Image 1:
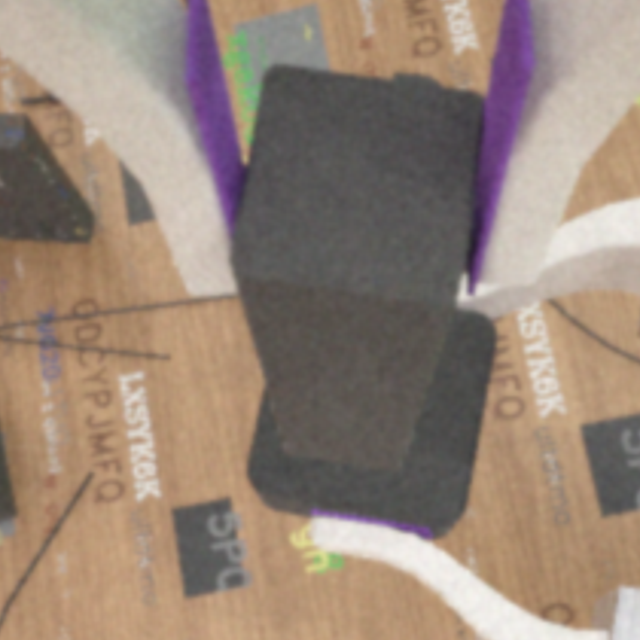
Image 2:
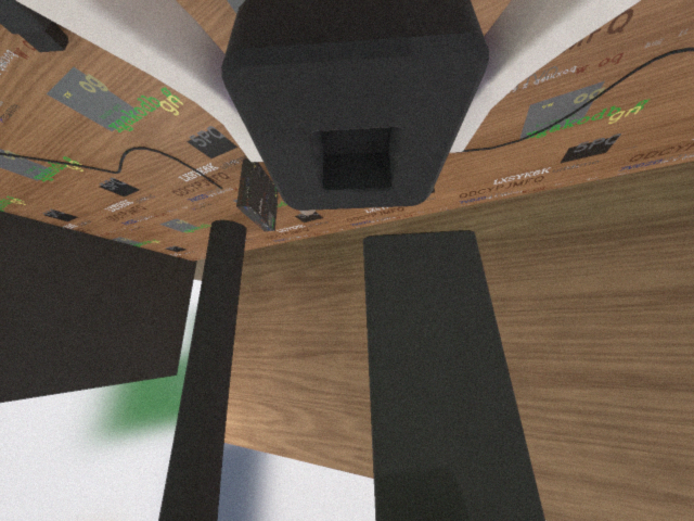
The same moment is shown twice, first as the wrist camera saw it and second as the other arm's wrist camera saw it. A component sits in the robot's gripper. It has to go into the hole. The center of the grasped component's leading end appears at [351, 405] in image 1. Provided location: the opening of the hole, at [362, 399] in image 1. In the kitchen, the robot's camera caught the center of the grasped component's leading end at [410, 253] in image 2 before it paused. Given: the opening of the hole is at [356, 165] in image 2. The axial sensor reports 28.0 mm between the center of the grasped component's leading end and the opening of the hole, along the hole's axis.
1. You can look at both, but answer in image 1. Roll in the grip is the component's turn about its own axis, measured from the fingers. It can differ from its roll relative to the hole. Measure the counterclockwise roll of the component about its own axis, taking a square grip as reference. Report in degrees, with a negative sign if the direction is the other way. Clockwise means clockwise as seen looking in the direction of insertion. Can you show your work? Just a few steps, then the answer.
Across its leading end, its midline runs from [295, 397] to [407, 414]
Square in the fingers, that would run from [294, 406] to [407, 404]
So it's rolled about 10° clockwise
=> -10

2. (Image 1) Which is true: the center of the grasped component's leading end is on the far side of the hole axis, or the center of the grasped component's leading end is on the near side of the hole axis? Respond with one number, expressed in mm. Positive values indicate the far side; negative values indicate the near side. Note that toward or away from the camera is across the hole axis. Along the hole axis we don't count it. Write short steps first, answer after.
Image 1: leading end at [351, 405], hole at [362, 399]
Image 2: leading end at [410, 253], hole at [356, 165]
Let g be the gap along the axis, d the offset away from image 1's camera, and s the offset to the right in image 1
s ≈ -2.4 mm
In image 1 it looks -1.2 mm out along the axis: 0.36 g + 0.93 d + 0.02 s = -1.2
In image 2 it looks 20.9 mm out along the axis: 0.73 g + 0.1 d - 0.67 s = 20.9
Solving: g = 28.1 mm, d = -12.1 mm
=> -12.1

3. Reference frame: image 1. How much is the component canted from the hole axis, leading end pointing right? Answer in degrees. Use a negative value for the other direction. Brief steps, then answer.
Leading end at [351, 405]
50 mm back along its center line: [357, 250]
If it were straight, that would be at [352, 247]
The difference has a component of 4.6 px right
At about 8.62 px/mm, that's 4.6 / 8.62 = 0.5 mm
Its rear end leans asin(0.5 / 50) = 1° that way, so its leading end points left
=> -1

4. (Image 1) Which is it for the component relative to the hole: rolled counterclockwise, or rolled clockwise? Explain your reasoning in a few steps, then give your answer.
Across its leading end, its midline runs from [295, 397] to [407, 414]
Matched to the hole, that would run from [295, 395] to [406, 416]
So it's rolled about 2° counterclockwise
=> counterclockwise

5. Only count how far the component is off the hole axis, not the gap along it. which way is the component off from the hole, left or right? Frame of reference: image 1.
left

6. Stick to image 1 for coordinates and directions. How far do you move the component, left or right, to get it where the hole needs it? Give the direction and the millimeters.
2.4 mm right
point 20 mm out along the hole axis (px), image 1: [364, 362]
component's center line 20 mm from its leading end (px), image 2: [420, 338]
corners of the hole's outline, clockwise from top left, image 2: [309, 133], [403, 128], [391, 189], [323, 192]
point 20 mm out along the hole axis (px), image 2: [358, 226]
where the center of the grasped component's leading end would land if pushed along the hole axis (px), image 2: [399, 164]
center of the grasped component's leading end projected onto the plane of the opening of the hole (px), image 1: [350, 449]
